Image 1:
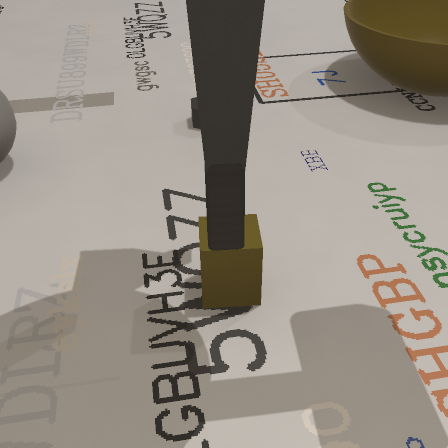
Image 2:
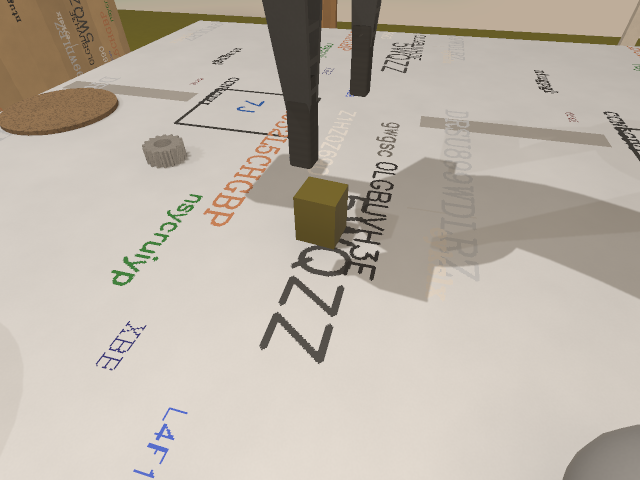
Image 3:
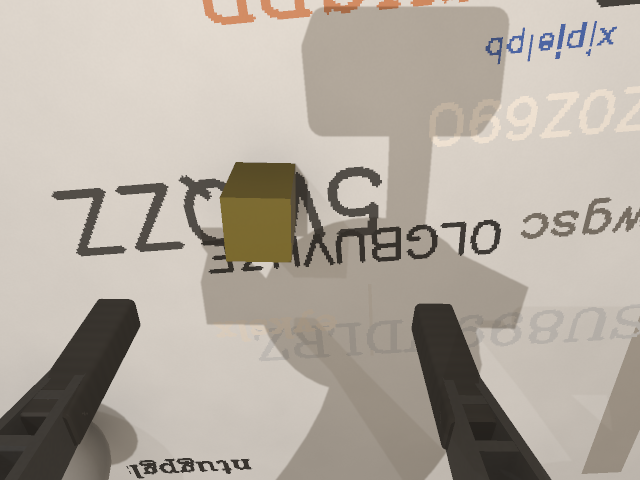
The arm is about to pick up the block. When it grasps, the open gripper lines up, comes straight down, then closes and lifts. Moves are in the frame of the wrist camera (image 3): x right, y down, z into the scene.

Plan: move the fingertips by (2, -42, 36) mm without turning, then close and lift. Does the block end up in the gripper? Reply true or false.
false

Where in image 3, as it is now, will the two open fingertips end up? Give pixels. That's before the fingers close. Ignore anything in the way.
(187, 171) and (395, 175)

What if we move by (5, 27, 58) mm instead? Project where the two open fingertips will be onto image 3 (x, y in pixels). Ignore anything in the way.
(213, 356) and (395, 359)

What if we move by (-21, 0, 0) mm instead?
(56, 313) and (330, 317)
